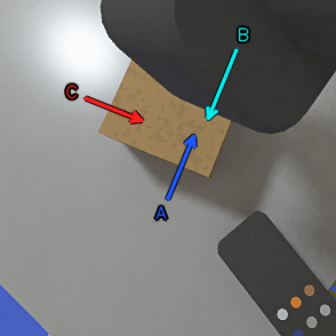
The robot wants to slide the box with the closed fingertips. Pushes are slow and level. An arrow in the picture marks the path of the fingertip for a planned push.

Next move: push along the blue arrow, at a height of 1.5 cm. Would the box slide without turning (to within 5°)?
No
